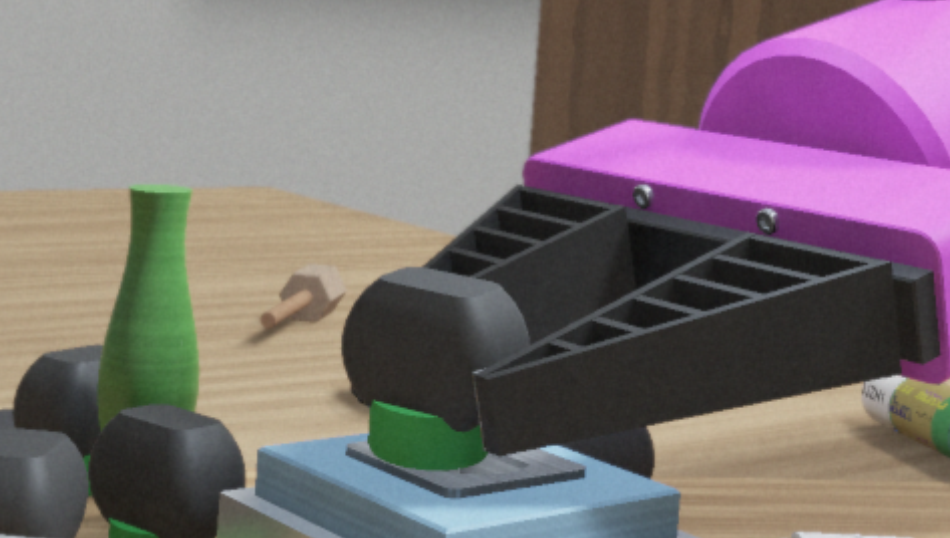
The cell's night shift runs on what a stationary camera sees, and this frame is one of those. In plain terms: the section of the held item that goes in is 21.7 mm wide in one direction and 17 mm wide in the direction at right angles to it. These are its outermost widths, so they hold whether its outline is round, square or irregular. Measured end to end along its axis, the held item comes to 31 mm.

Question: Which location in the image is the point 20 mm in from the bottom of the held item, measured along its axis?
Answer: (436, 340)
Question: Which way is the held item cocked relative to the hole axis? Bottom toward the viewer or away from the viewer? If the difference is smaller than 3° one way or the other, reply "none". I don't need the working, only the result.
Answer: Away
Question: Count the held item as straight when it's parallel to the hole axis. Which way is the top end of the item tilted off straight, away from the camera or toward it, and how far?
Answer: Toward the camera, 5 degrees
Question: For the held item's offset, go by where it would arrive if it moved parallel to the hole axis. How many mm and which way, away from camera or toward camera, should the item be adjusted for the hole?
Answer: 10.0 mm away from the camera.
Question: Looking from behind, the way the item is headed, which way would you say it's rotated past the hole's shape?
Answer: Counterclockwise.
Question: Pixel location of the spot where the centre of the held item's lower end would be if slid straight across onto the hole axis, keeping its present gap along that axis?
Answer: (467, 438)
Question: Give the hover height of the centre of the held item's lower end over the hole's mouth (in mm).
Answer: 3.3 mm
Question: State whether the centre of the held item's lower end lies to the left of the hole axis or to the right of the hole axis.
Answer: Left
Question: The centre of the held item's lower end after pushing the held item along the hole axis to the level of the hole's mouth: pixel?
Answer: (427, 468)
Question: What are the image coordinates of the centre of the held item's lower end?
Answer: (428, 449)
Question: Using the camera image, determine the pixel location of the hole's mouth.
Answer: (465, 456)
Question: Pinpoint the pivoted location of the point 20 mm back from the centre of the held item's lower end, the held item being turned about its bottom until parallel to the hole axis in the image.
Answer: (436, 338)
